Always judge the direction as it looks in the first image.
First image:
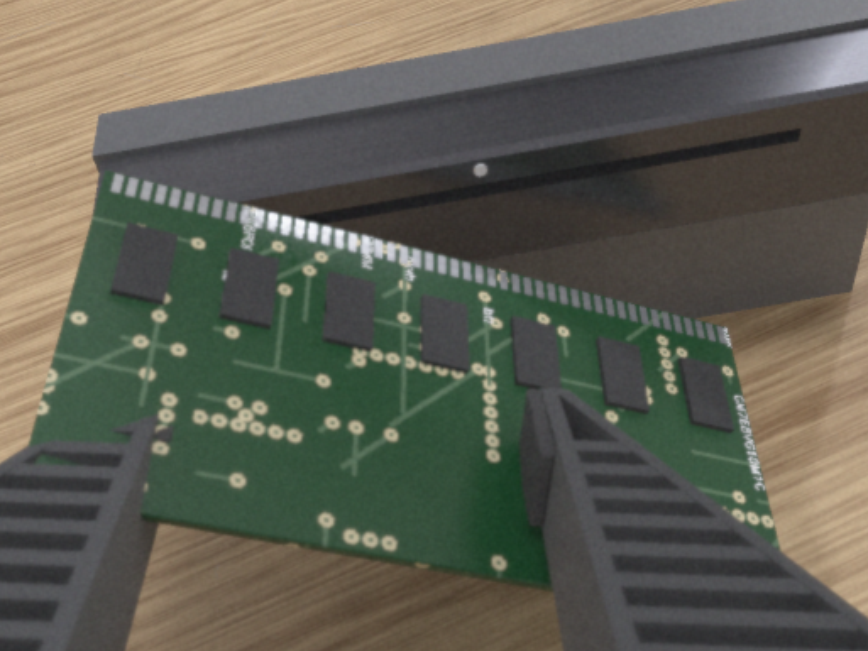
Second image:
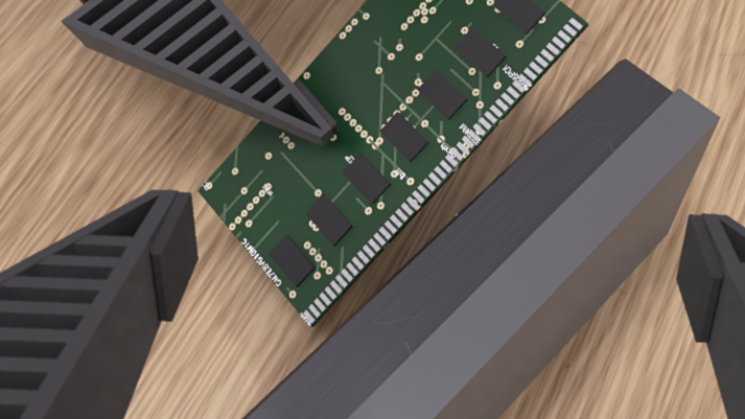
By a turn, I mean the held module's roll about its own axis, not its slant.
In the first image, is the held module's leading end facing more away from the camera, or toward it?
away
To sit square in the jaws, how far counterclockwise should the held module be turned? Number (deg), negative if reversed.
16
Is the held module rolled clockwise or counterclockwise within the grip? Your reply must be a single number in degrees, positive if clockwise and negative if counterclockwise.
16
